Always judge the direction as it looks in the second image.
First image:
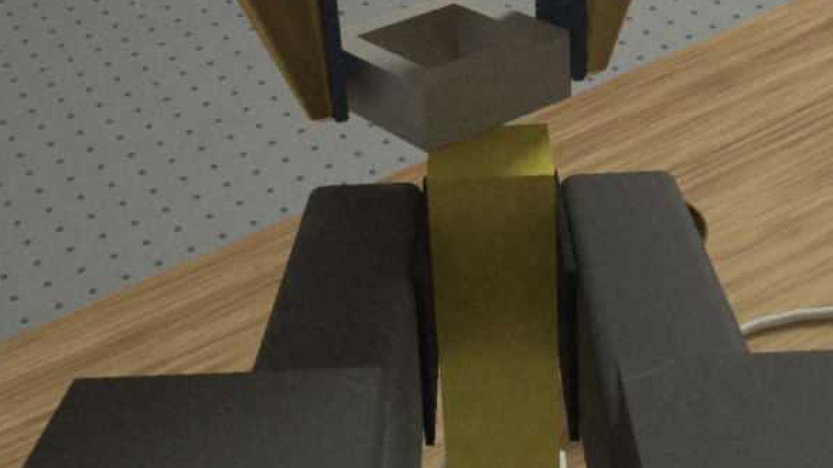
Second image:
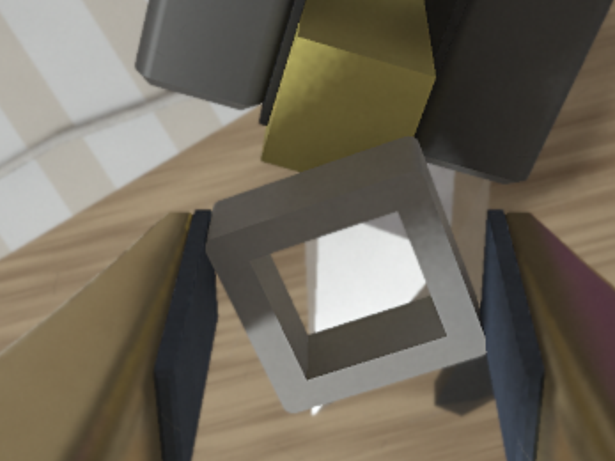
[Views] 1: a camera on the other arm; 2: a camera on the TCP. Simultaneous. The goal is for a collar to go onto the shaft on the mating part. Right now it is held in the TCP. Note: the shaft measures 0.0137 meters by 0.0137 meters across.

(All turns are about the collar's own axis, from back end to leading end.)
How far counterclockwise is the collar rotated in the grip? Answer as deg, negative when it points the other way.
20
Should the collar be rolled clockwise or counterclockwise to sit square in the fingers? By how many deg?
20 deg clockwise
